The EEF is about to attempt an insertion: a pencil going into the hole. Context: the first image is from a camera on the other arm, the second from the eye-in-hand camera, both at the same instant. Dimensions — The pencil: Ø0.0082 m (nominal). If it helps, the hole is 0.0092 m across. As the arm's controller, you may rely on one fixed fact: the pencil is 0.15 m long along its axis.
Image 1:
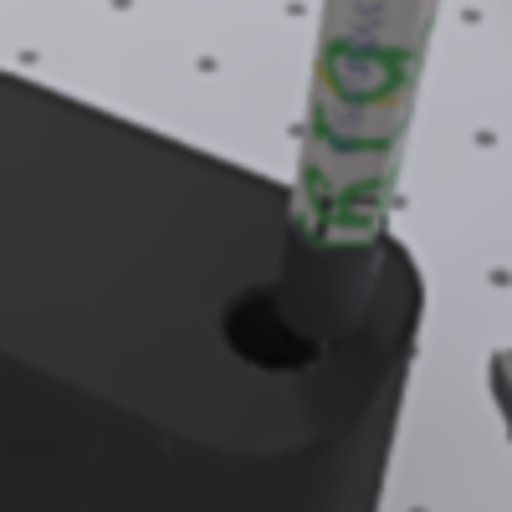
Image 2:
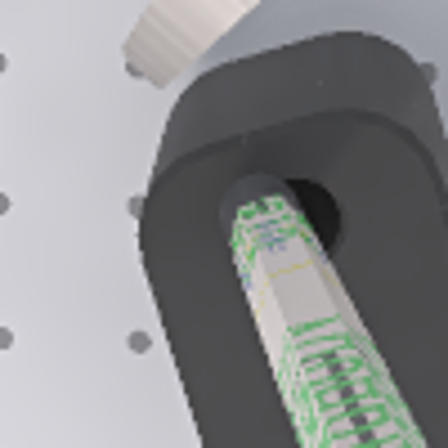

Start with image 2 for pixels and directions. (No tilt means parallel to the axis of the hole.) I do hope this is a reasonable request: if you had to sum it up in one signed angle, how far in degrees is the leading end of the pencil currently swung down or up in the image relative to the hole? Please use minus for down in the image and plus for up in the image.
-6°
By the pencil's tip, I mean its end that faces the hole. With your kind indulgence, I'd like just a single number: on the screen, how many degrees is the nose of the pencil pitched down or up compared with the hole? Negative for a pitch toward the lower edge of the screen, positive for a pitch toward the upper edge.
-6°
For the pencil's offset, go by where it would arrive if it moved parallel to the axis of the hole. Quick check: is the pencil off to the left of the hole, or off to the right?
It's off to the left.
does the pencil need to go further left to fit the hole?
no
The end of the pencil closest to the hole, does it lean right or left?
It leans left.
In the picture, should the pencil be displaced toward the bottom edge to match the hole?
Yes
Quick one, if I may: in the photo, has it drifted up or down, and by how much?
Up, 1.4 mm
